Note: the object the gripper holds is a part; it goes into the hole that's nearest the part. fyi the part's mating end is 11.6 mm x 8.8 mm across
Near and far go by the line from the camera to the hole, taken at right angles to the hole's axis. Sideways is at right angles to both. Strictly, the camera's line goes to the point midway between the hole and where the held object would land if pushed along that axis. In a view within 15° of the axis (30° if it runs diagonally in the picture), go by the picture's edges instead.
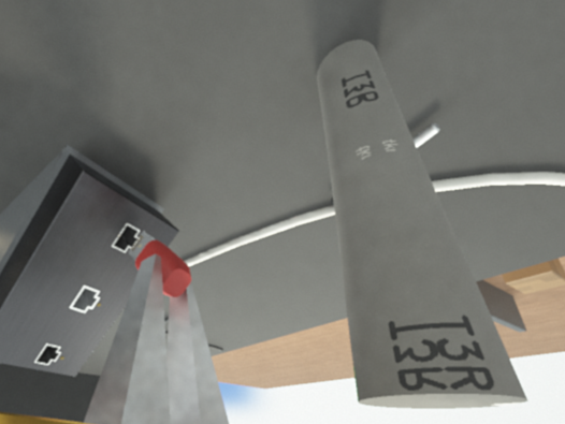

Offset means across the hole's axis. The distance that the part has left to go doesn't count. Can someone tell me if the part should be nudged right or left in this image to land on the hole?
It should be nudged left.
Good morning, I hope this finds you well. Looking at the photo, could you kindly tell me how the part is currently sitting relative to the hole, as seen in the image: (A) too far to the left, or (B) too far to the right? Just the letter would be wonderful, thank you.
B
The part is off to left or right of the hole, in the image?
Right
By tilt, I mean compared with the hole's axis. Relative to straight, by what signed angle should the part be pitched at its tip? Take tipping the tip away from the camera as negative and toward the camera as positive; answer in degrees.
+6°
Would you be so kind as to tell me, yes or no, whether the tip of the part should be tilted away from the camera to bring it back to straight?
No
